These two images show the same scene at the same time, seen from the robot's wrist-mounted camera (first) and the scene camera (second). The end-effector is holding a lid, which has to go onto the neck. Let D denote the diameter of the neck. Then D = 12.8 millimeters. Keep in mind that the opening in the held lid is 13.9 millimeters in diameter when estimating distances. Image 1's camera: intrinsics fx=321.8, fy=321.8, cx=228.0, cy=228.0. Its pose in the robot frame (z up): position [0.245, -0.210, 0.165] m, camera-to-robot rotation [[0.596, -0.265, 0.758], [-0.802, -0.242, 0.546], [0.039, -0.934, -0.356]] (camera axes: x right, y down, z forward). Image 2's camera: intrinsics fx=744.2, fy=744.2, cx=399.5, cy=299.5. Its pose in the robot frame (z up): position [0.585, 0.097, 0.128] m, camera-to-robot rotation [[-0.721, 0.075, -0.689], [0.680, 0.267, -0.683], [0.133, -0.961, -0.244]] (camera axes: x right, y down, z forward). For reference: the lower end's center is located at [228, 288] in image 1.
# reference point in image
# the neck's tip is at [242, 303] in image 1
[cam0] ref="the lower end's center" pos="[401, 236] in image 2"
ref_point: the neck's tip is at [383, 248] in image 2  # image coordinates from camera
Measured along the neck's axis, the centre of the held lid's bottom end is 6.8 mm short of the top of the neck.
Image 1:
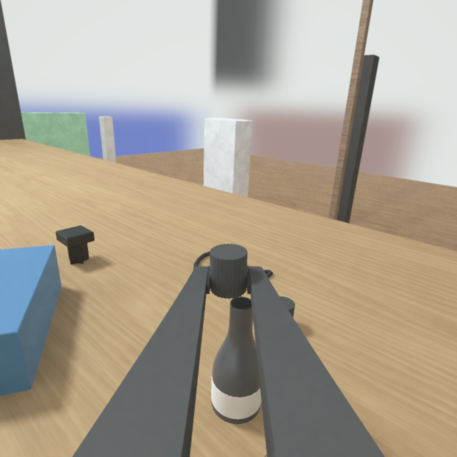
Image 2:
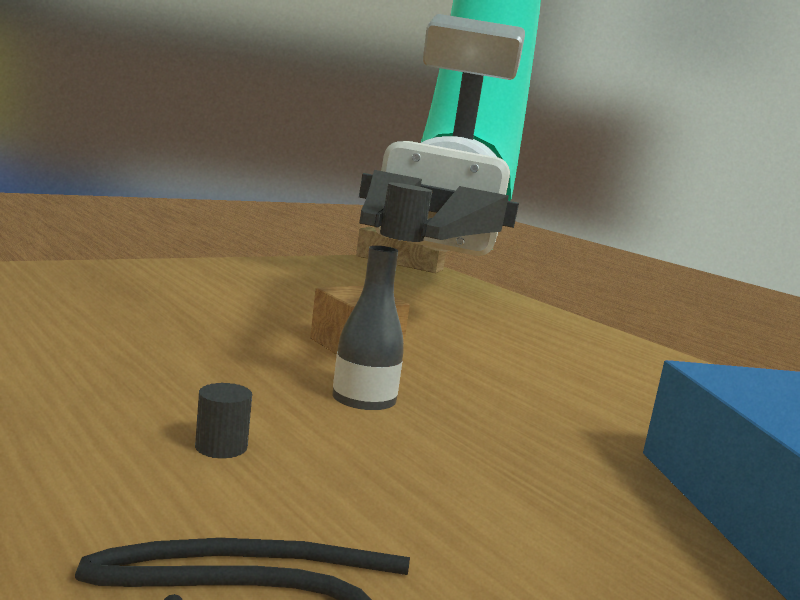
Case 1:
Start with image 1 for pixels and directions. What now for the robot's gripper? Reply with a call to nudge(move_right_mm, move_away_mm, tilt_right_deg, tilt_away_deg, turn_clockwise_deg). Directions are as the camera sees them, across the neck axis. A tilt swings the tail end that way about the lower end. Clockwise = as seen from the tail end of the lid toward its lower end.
nudge(7.5, -2.4, 2, 1, 0)
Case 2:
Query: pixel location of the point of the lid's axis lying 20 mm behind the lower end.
[228, 254]
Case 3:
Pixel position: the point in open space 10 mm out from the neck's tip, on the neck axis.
[243, 286]
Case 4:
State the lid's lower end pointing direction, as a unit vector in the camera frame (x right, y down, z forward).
[0.00, 0.93, 0.36]
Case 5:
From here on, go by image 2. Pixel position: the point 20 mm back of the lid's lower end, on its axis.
[409, 190]
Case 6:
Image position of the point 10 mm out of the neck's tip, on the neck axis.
[386, 225]
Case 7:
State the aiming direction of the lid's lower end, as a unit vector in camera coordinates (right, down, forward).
[-0.17, 0.96, 0.24]
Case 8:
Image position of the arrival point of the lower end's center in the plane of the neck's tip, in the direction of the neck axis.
[399, 252]
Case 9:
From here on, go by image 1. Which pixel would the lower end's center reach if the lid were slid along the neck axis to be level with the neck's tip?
[228, 299]
